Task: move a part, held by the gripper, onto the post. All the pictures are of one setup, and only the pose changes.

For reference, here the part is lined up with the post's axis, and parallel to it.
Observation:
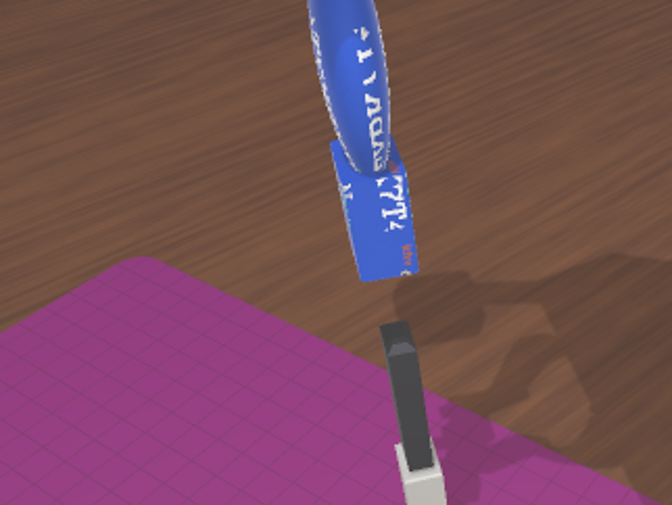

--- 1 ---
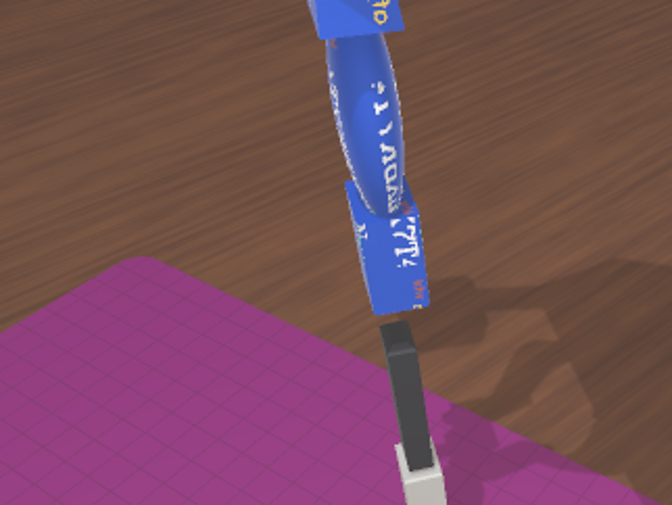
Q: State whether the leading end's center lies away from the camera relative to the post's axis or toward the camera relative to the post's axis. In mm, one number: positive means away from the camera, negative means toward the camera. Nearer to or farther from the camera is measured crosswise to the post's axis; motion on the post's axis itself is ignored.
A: -1.1
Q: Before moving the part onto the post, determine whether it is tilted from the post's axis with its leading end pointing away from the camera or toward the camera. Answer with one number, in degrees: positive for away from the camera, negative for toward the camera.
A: 0.0
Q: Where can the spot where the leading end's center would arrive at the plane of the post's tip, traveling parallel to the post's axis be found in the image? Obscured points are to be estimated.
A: (403, 334)

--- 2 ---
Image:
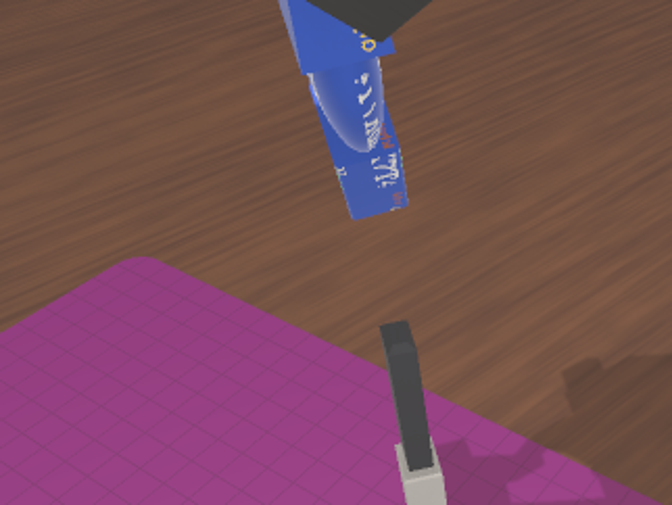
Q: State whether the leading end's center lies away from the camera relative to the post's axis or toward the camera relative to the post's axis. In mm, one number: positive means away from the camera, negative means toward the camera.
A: 10.1
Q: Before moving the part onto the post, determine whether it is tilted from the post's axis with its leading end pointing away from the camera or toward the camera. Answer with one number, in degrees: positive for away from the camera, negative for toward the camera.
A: 34.2
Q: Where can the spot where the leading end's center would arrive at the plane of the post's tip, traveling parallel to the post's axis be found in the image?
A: (390, 304)

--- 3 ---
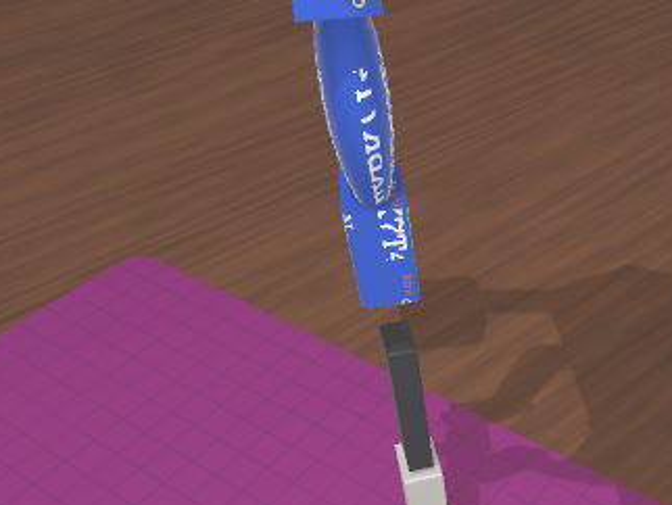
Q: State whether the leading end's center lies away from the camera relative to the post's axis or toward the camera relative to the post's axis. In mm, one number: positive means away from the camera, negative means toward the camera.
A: -2.3
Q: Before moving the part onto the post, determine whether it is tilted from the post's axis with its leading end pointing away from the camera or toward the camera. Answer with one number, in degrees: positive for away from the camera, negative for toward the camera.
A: 0.1
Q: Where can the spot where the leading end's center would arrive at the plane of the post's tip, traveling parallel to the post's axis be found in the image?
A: (398, 339)

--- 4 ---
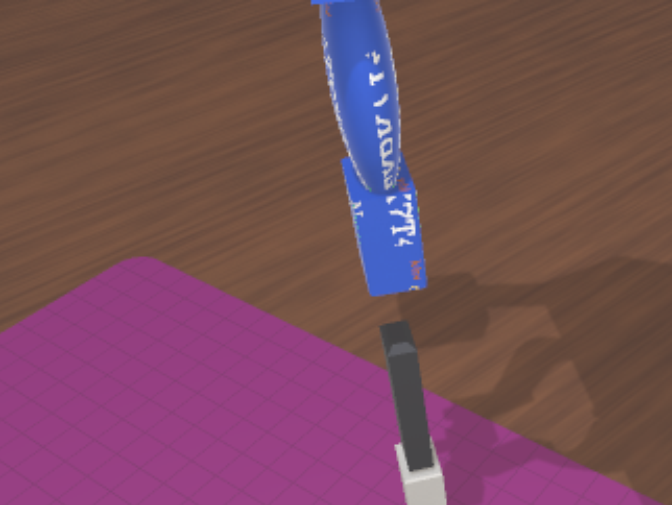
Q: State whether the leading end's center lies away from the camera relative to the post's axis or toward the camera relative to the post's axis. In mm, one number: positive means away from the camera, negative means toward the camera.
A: -0.5
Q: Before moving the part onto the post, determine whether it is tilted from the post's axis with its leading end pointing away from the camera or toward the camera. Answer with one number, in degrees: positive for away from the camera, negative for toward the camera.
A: 0.0
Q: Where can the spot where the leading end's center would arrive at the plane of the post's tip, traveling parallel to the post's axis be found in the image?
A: (403, 333)

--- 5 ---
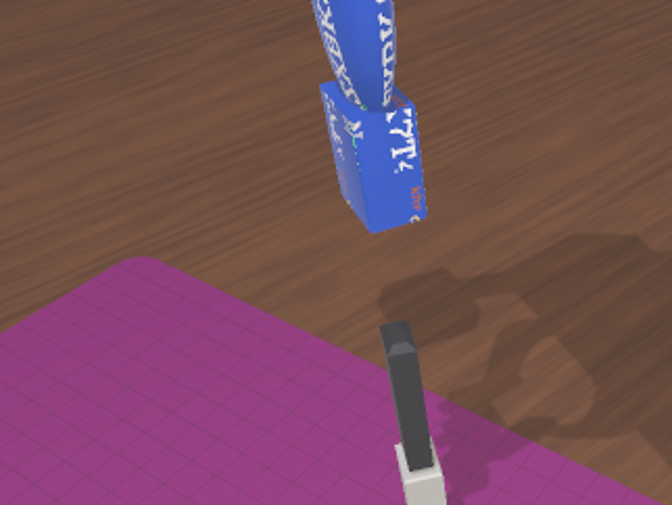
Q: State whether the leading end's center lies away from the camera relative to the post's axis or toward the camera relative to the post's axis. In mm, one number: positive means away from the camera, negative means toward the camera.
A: 0.2
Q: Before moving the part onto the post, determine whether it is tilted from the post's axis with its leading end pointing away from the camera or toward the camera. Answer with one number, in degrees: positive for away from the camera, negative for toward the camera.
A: 0.0
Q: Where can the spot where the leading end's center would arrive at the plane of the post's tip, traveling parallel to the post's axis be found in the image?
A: (403, 330)

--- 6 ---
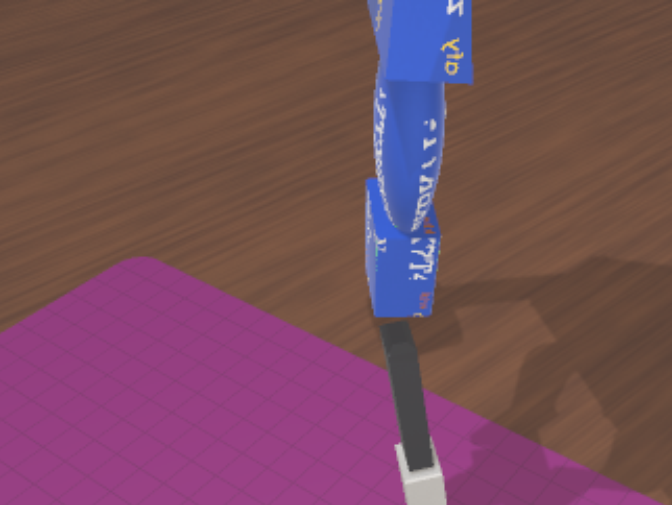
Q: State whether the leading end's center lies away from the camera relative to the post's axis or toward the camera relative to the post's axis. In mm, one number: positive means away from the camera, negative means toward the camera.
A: -2.5
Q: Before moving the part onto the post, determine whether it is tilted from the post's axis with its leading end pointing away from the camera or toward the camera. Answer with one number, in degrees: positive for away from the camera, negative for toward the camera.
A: 10.1
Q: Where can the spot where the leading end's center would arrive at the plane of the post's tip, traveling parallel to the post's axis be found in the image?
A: (405, 338)

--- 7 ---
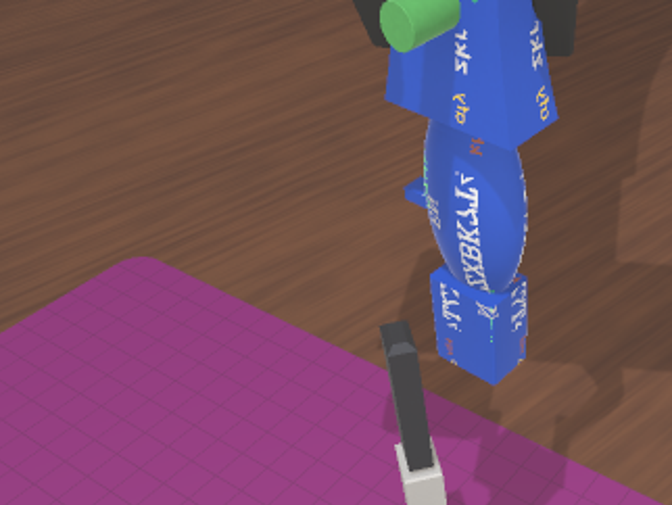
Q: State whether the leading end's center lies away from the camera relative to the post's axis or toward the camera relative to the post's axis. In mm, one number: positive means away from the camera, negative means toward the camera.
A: -10.7
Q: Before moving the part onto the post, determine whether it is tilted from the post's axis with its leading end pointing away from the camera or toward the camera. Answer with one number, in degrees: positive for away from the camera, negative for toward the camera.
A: 1.8
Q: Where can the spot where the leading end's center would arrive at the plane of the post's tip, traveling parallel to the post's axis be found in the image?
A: (482, 357)
